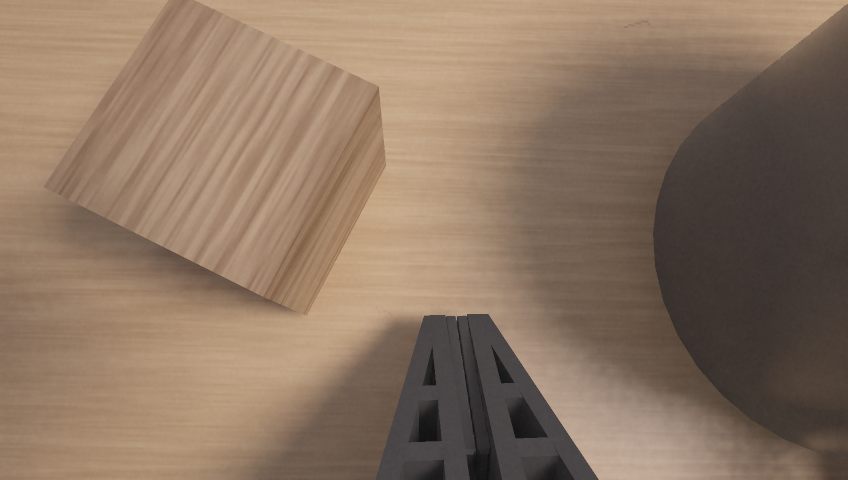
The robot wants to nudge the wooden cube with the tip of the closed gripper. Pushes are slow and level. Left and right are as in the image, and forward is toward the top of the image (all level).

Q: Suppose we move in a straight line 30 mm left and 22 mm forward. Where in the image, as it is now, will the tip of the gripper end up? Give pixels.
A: (302, 219)

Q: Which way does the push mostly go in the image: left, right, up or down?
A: left

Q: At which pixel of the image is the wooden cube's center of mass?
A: (248, 174)

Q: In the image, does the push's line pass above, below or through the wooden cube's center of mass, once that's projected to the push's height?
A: Through it

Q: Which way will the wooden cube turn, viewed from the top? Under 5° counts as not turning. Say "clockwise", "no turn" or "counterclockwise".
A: no turn
